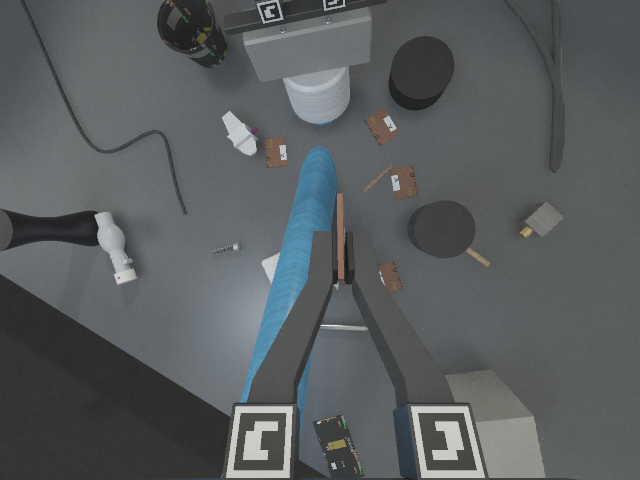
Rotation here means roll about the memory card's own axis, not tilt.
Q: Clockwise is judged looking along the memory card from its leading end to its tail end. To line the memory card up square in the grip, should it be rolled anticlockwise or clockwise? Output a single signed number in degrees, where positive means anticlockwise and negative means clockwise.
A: +6
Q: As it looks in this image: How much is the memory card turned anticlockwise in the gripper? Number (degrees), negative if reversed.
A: +6
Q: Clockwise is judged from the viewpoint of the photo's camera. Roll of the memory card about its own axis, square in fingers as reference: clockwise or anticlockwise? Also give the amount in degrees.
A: 6 degrees anticlockwise
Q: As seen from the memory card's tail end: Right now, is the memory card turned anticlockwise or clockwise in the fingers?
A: anticlockwise
